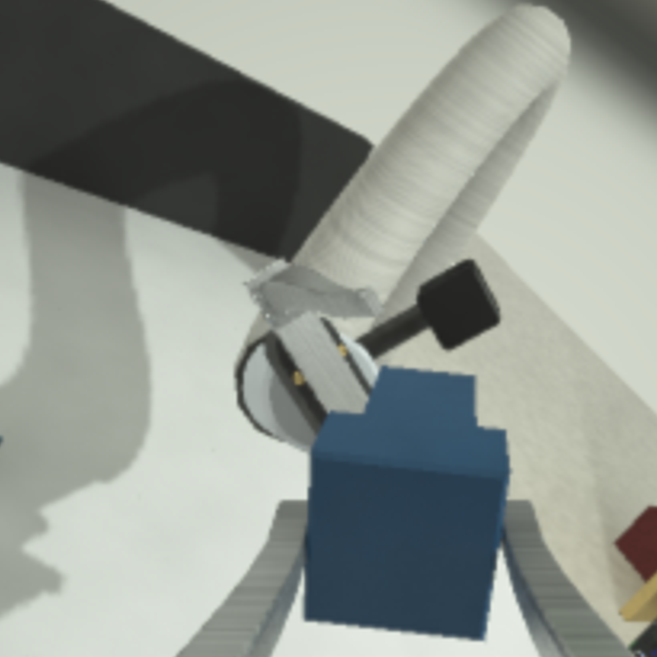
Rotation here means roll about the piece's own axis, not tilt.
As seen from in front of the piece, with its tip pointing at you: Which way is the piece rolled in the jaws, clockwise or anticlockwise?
anticlockwise
